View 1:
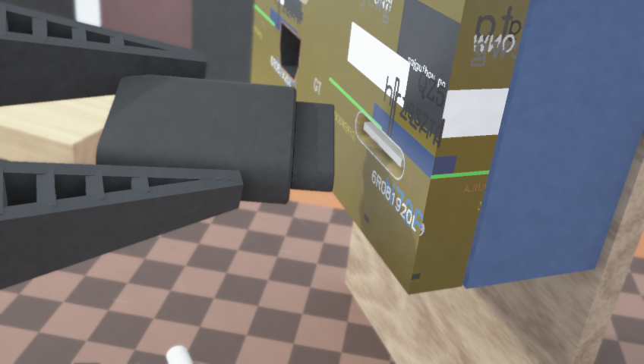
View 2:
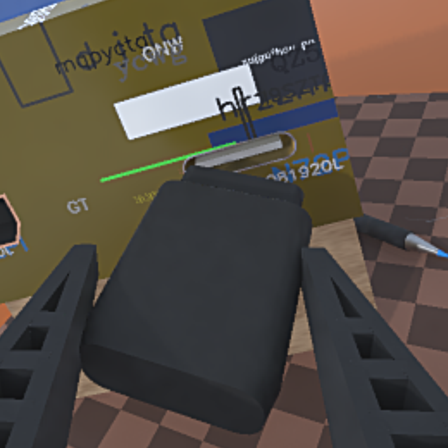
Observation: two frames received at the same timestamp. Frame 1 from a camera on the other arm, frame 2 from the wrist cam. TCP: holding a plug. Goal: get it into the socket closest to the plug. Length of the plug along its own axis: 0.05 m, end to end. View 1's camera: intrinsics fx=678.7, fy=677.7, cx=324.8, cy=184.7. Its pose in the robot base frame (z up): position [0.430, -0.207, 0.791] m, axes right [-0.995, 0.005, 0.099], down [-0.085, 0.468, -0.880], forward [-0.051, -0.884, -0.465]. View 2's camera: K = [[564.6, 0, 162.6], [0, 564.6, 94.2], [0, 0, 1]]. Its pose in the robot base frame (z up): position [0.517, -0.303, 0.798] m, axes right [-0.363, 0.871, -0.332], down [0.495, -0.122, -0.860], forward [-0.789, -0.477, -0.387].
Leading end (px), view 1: (333, 146)
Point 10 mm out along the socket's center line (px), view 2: (242, 180)
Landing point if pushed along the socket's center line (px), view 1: (378, 143)
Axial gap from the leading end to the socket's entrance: 12 mm
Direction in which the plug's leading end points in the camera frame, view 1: [0.99, 0.08, 0.07]
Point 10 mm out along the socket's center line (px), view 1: (339, 146)
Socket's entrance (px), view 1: (378, 143)
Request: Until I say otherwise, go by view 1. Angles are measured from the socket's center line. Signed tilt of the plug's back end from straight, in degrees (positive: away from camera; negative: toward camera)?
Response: +17.0°
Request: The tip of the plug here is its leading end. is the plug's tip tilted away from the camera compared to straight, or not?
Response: no
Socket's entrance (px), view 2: (238, 157)
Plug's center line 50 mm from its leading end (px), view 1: (113, 129)
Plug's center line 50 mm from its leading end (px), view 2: (166, 387)
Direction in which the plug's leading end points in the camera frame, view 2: [0.35, -0.49, 0.80]
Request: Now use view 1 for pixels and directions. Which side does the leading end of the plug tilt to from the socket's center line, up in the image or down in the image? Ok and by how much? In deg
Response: Down, 8.2°
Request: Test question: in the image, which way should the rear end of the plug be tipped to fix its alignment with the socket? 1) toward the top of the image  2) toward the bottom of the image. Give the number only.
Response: 2
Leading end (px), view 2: (242, 184)
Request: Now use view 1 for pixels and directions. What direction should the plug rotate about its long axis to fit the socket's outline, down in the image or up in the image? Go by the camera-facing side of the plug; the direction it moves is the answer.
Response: Up
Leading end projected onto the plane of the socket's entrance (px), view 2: (238, 157)
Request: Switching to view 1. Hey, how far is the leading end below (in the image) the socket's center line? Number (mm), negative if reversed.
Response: 0
